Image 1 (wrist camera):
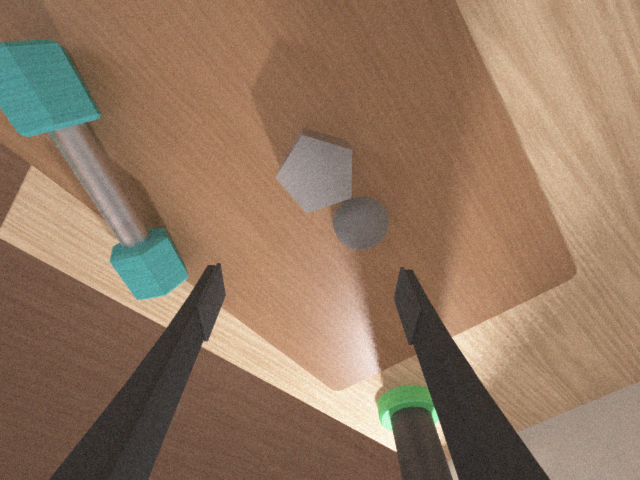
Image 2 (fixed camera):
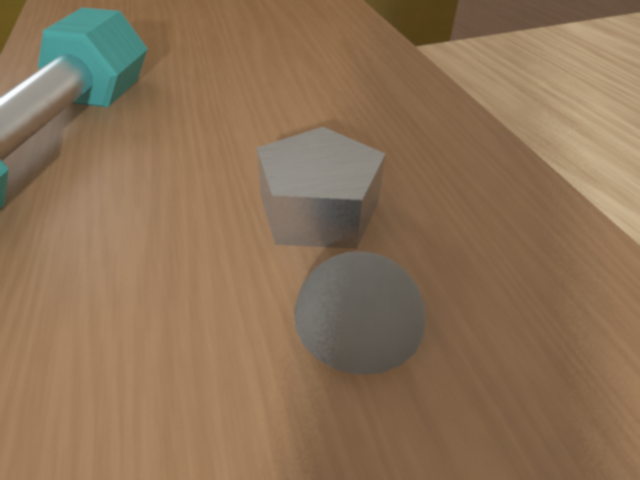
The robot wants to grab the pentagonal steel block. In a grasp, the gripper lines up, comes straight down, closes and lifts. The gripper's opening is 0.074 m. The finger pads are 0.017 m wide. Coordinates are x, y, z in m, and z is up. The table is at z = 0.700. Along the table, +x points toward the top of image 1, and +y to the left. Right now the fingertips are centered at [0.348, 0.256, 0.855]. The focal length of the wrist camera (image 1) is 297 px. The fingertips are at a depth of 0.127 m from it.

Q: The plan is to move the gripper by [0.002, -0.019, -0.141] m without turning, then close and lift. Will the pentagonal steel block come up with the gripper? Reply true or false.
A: false
